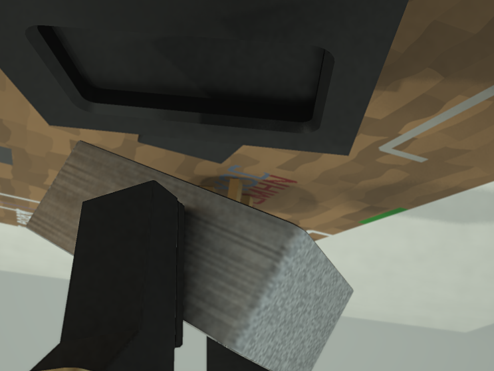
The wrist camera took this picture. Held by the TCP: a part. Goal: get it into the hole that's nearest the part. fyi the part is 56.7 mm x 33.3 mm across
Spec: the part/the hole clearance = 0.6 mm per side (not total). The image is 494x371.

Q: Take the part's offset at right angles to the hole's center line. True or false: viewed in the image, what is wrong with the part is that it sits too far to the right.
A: True
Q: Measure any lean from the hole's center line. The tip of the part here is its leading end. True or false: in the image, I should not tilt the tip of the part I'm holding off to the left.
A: False
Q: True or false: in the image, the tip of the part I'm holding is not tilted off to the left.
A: True
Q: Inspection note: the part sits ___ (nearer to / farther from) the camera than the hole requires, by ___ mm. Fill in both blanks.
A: Nearer to, 4 mm
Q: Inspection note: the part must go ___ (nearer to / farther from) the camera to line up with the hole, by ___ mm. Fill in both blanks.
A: Farther from, 4 mm
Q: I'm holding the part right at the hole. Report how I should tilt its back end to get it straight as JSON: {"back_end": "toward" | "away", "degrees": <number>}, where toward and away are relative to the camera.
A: {"back_end": "toward", "degrees": 6}
